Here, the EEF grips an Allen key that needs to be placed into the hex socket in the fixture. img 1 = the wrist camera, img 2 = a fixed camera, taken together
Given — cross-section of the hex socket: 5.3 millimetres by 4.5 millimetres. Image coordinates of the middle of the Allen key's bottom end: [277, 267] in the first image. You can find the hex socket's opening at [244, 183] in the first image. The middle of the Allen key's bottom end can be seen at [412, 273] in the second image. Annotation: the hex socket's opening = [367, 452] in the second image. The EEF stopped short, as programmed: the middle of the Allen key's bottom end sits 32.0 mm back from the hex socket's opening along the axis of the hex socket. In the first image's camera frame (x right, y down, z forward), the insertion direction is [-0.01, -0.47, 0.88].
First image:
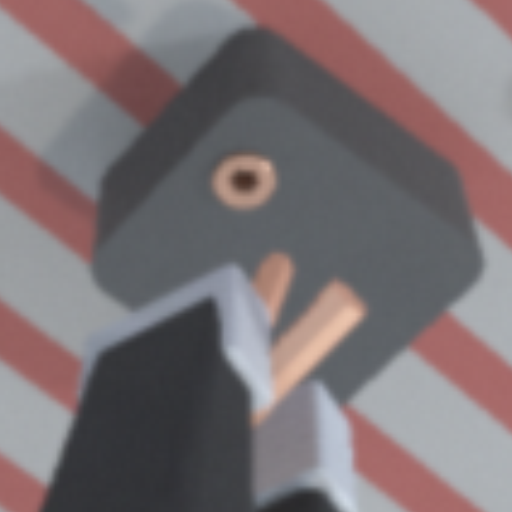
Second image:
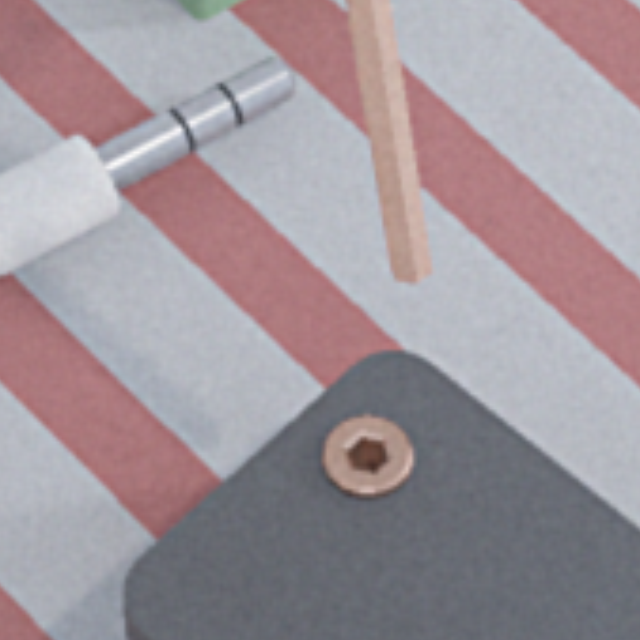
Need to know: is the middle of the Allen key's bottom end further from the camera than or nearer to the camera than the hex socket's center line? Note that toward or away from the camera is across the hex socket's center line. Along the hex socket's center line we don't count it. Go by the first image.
nearer

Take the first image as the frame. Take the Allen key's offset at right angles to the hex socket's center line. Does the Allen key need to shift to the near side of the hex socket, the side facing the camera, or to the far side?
far

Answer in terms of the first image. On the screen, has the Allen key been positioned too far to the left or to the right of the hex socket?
It has been positioned too far to the right.

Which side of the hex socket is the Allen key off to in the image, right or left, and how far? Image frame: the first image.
Right, 4.6 mm

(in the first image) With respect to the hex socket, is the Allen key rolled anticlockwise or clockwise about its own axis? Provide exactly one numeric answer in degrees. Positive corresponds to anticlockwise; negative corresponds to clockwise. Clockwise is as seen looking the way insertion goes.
-1

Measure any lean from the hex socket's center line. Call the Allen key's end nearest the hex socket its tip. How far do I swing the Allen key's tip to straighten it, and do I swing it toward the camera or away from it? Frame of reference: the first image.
19°, toward the camera

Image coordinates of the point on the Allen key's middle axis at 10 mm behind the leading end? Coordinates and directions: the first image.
[268, 286]

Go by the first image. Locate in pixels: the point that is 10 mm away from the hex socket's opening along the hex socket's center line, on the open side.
[245, 215]

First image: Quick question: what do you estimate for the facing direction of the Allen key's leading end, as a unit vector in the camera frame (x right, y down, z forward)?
[0.16, -0.16, 0.97]

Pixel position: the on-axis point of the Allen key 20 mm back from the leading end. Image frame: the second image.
[388, 130]

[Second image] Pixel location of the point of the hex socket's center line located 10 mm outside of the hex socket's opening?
[368, 409]

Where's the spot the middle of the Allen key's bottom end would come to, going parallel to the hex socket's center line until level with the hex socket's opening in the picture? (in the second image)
[405, 417]

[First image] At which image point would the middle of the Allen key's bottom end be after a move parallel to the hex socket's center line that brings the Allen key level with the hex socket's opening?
[269, 157]
